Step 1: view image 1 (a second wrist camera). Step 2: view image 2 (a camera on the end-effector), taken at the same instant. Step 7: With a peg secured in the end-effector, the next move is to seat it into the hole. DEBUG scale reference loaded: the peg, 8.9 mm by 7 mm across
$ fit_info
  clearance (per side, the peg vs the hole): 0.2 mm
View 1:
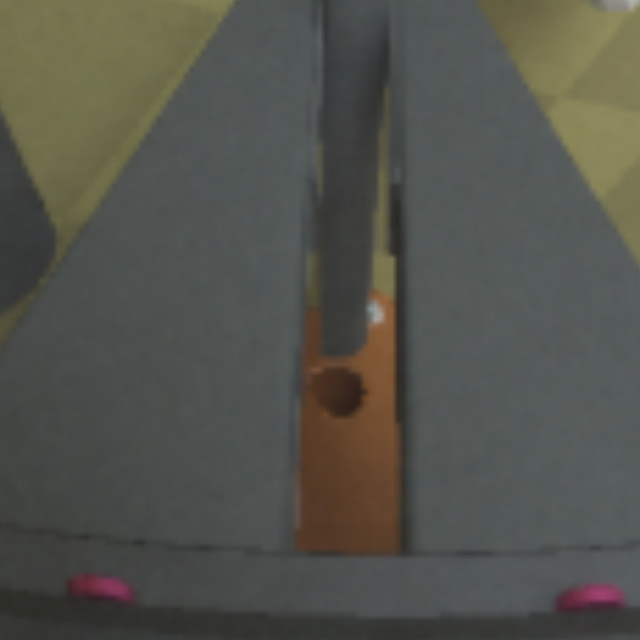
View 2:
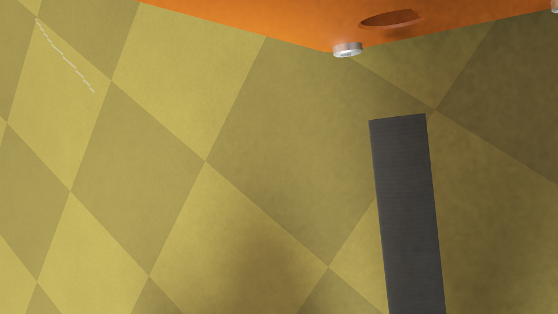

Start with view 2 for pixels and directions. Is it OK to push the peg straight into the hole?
Not yet. Roll the peg 30.3° counterclockwise, as seen from its tail end. Move the peg 0.7 mm right and 2.7 mm toward the camera. Then slide it straight in.
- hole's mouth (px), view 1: [335, 390]
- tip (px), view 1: [337, 333]
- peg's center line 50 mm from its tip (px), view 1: [344, 121]
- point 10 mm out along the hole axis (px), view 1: [336, 359]
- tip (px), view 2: [399, 116]
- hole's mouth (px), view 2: [395, 20]
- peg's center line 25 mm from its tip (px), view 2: [417, 288]
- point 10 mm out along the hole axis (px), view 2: [402, 93]
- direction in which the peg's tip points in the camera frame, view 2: [-0.12, -0.99, -0.03]
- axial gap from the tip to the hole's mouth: 13.0 mm
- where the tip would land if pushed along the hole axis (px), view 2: [390, 25]
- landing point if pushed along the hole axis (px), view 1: [335, 375]
